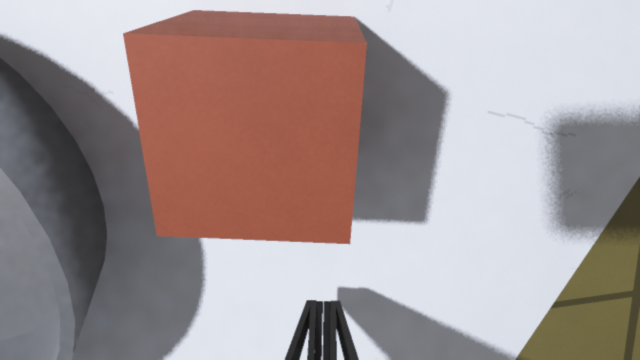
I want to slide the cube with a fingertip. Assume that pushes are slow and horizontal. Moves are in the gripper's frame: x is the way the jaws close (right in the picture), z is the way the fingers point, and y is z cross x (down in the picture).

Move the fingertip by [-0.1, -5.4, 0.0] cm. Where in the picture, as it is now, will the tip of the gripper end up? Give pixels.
[321, 138]

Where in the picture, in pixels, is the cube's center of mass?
[264, 116]

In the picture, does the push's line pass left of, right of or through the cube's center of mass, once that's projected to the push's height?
Right of it

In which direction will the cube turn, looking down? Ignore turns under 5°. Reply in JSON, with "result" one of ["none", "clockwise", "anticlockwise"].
{"result": "anticlockwise"}
